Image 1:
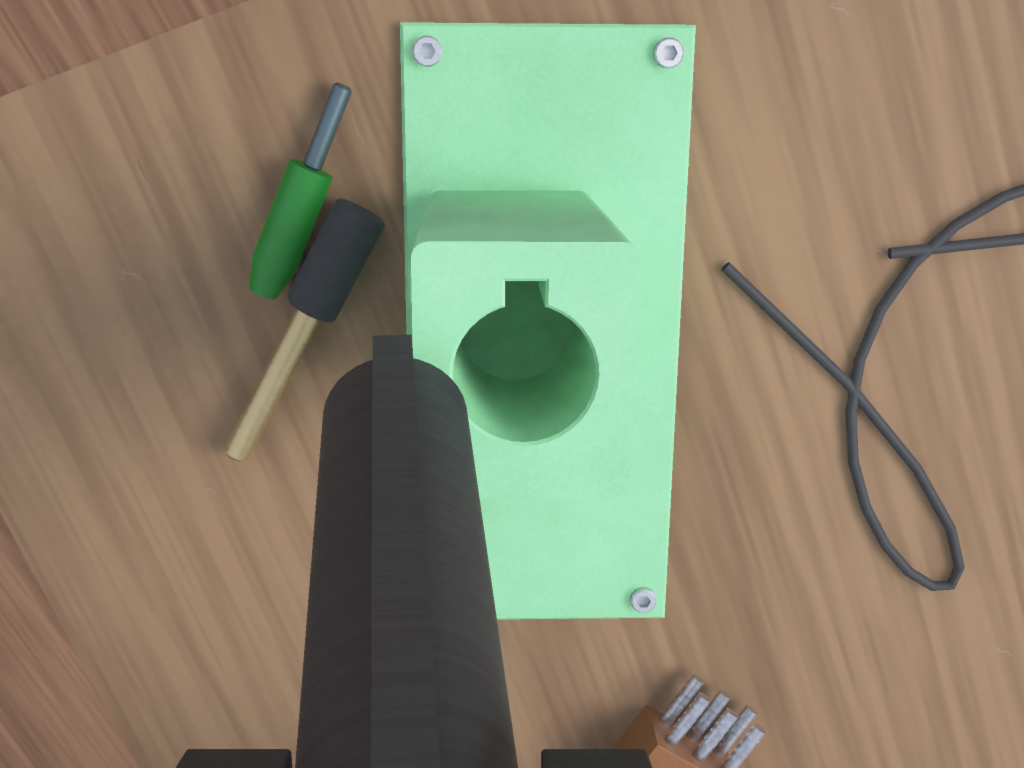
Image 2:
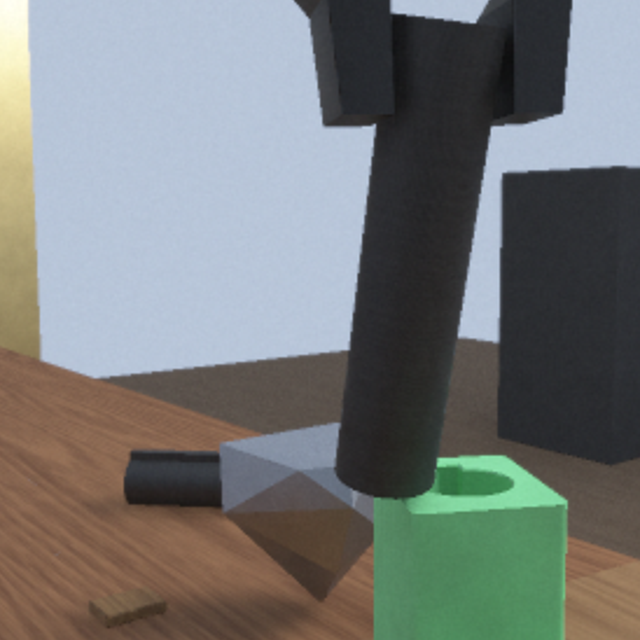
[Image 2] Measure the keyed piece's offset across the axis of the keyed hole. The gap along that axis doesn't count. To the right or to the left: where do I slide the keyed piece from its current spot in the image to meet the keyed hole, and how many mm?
To the right, 17.4 mm

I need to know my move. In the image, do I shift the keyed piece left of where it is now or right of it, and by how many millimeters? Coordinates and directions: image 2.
Right of it, 17.4 mm

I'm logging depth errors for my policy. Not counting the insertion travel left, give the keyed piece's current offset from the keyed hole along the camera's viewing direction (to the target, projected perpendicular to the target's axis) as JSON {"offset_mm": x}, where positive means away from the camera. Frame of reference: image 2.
{"offset_mm": -10.6}

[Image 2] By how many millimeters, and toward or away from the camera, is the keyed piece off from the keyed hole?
10.6 mm toward the camera.

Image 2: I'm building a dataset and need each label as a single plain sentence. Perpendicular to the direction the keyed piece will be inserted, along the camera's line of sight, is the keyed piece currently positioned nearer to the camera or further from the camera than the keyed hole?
It is positioned nearer to the camera.

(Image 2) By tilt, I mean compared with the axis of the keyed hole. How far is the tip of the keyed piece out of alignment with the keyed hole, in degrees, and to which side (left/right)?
8 degrees, left

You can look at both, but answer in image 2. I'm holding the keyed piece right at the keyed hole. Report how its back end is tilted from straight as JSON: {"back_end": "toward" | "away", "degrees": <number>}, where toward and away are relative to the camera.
{"back_end": "toward", "degrees": 12}
